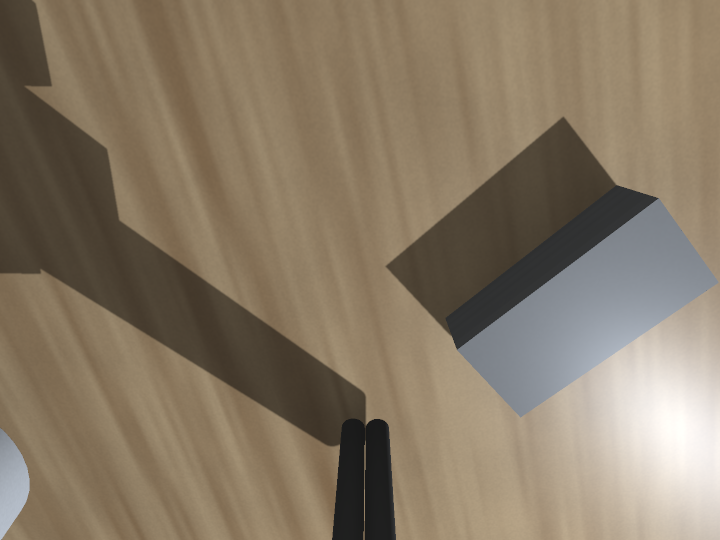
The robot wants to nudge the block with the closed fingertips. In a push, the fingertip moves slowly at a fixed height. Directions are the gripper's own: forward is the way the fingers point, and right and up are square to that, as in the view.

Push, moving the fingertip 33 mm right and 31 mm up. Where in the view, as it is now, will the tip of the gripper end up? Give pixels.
[505, 340]

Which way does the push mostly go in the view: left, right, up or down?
right

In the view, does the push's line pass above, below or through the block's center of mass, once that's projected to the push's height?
Through it

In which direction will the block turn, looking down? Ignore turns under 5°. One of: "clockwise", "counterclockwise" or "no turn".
no turn

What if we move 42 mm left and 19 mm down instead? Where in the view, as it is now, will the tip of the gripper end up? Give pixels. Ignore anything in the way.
[212, 501]

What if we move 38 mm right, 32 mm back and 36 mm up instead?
[590, 401]
